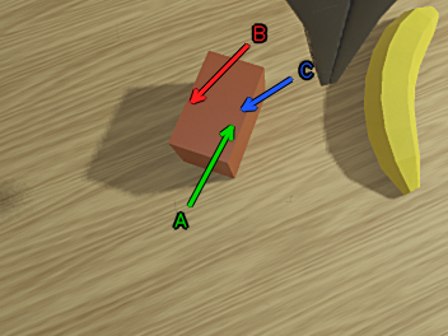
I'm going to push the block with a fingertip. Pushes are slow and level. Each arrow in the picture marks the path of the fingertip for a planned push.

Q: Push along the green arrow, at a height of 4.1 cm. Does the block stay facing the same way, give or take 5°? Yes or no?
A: No
